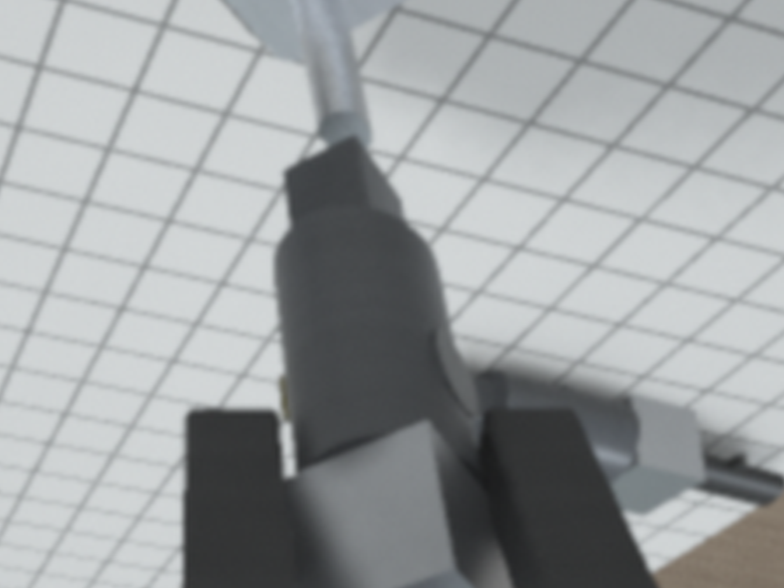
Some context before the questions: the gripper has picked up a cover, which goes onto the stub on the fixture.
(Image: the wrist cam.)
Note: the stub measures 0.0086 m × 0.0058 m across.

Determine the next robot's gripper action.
Swing the cover's back end 6.0° away from the camera, pivoting on its leading end. Roll it 2.6° counterclockwise, as seen from its back end. Move the cover 2 mm right and 1 mm toward the camera. Then push it straight on.
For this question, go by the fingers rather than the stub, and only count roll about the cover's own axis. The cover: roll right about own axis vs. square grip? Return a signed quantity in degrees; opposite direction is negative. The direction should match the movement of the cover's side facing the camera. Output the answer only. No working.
-31.9
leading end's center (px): (342, 184)
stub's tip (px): (345, 133)
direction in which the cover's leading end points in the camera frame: [-0.05, -0.79, 0.61]
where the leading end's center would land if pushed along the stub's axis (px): (333, 139)
